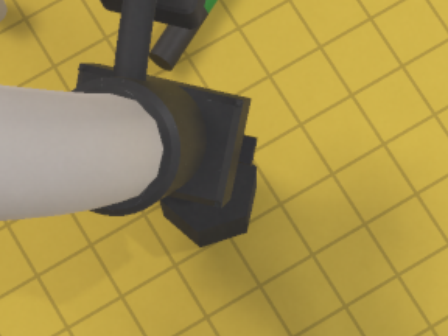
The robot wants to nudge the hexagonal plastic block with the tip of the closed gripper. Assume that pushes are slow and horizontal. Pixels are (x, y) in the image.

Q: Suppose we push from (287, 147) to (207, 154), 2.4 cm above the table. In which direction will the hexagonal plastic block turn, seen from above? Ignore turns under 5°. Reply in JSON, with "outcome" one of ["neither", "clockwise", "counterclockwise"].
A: {"outcome": "counterclockwise"}
